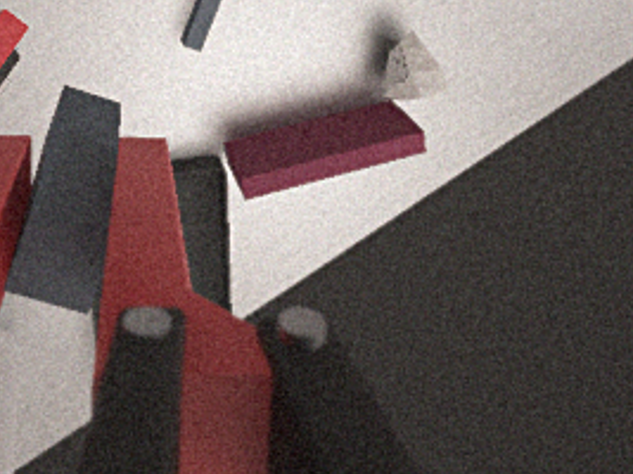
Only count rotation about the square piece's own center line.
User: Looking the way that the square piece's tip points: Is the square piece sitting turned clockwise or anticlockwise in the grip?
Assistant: Clockwise
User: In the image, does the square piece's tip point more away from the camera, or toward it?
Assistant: Away
